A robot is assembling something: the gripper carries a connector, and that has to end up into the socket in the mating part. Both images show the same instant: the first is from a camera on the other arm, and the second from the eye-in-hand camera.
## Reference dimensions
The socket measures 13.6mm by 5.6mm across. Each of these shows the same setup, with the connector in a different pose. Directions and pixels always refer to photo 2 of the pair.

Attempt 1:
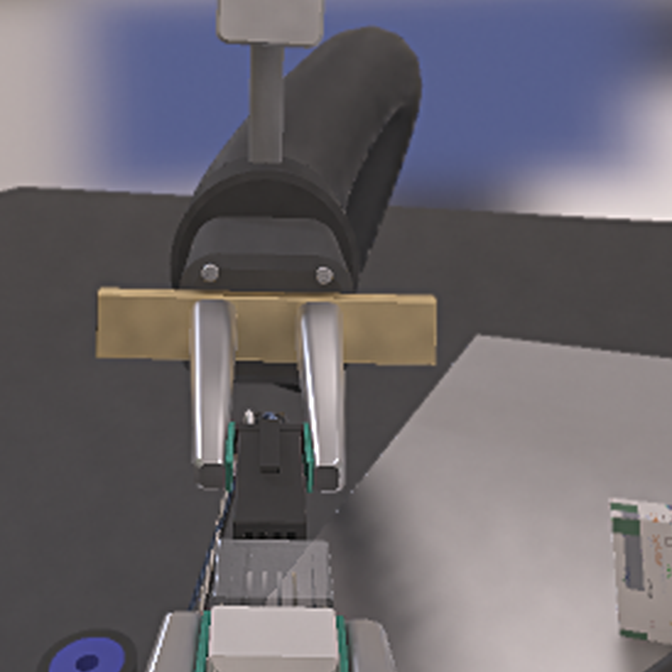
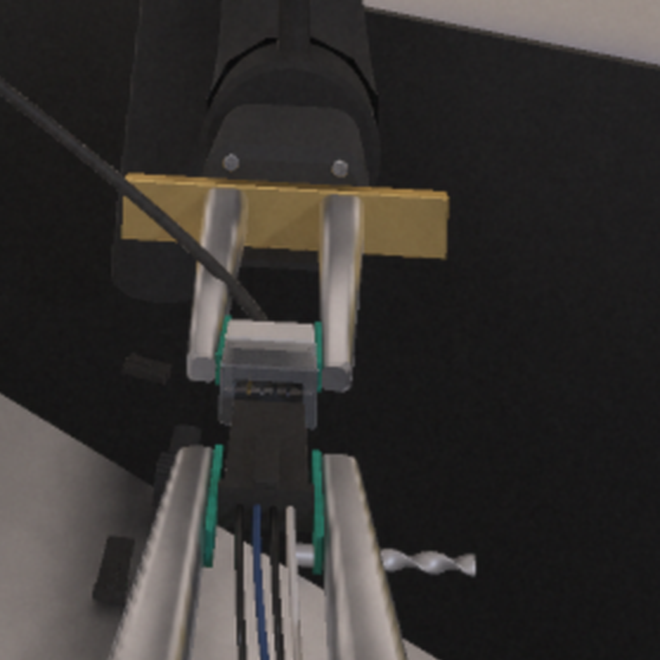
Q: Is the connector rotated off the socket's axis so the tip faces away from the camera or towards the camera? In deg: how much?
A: 0 degrees
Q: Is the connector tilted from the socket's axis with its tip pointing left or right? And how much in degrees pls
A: 0 degrees

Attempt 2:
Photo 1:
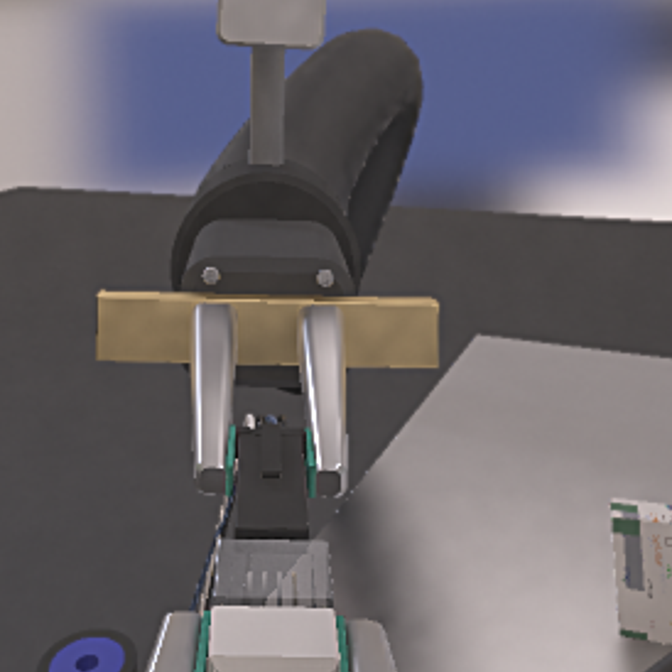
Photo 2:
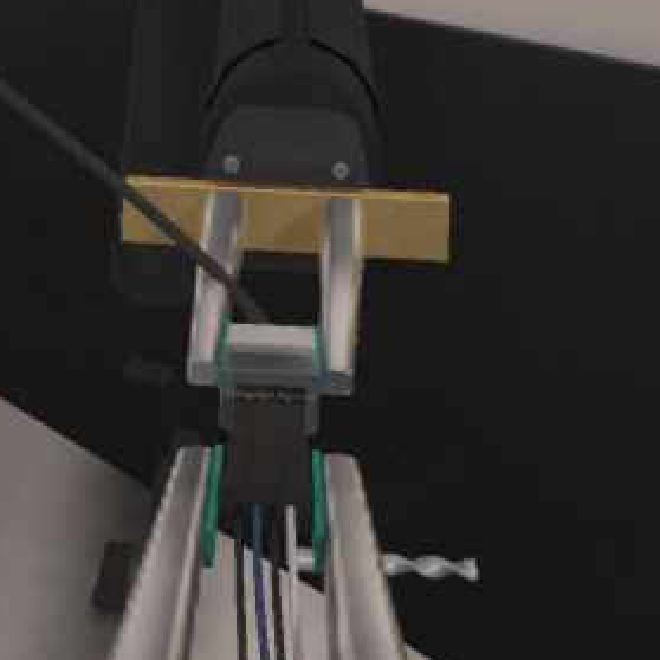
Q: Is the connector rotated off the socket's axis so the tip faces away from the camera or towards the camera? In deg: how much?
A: 0 degrees
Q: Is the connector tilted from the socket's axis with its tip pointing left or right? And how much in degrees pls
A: 0 degrees
